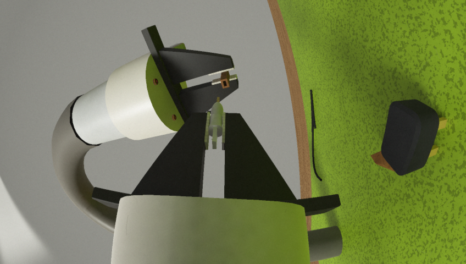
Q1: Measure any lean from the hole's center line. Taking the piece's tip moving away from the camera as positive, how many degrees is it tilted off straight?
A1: -2°

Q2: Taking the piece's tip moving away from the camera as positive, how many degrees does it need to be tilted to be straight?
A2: 2°

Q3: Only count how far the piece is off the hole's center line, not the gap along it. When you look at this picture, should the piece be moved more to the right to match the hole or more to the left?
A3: right

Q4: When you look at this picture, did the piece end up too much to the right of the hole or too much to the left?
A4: left

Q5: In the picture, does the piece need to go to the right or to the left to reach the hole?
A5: It needs to go to the right.

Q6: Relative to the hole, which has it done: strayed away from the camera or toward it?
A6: away
